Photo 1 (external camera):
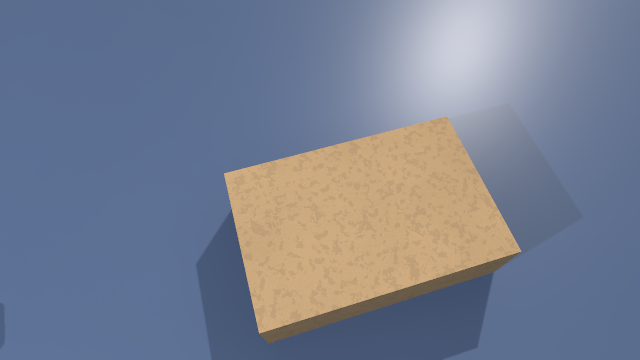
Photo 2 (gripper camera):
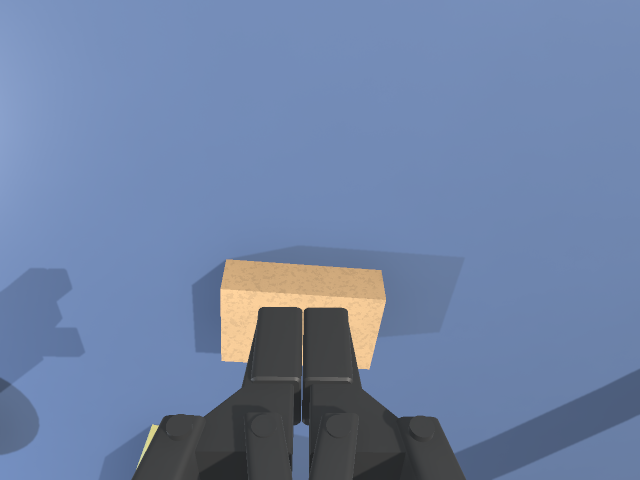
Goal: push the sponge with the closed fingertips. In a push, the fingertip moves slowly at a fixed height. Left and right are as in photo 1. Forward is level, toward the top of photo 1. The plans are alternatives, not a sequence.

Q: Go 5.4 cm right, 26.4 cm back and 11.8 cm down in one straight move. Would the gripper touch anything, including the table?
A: No.

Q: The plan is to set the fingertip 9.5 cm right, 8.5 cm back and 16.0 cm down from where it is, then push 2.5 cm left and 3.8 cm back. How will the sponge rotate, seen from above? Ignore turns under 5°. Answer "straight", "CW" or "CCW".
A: CW

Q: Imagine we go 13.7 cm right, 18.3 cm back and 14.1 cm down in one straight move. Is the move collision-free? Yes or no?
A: Yes
